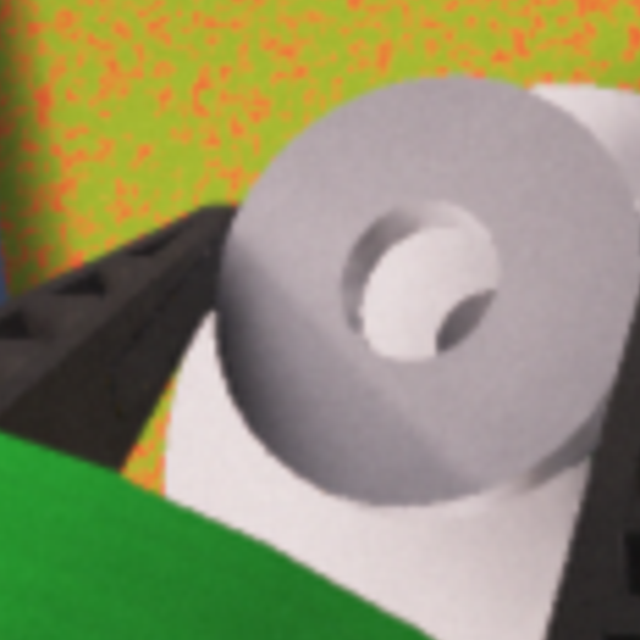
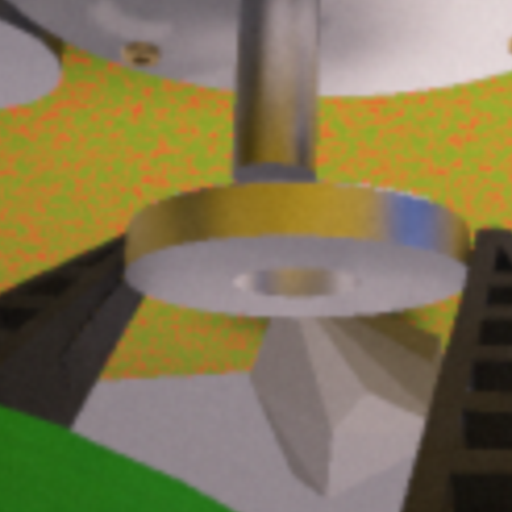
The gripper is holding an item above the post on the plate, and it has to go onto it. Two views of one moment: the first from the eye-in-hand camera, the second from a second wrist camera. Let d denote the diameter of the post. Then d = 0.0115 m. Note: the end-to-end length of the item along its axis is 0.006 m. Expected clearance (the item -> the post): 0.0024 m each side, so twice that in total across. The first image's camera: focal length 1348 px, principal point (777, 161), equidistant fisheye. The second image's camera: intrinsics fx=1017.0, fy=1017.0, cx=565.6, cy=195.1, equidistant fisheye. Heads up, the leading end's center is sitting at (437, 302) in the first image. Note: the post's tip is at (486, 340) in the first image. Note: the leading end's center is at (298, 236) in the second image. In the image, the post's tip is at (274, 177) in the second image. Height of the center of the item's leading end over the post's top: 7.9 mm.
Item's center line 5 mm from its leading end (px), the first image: (422, 283)
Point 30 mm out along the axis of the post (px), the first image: (393, 216)
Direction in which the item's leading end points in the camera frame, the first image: [0.08, 0.45, 0.89]
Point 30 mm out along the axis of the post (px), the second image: (274, 406)
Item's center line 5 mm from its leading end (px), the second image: (298, 273)
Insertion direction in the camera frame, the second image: [-0.07, -0.96, 0.28]
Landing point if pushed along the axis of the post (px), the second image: (298, 178)
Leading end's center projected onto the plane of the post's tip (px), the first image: (459, 330)
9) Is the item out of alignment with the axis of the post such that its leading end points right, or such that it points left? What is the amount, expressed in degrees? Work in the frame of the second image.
0°
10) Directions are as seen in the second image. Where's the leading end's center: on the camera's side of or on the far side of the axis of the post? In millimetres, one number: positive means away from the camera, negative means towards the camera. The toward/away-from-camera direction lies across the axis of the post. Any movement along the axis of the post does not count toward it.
0
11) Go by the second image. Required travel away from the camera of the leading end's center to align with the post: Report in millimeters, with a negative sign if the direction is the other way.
0
